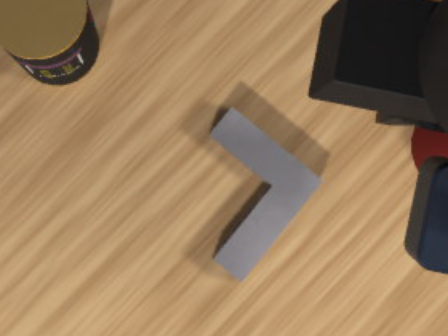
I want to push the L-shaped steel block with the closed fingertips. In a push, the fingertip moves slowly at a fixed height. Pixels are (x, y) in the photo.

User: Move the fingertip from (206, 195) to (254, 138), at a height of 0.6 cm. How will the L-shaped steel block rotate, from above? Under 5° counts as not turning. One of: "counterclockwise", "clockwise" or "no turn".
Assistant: clockwise
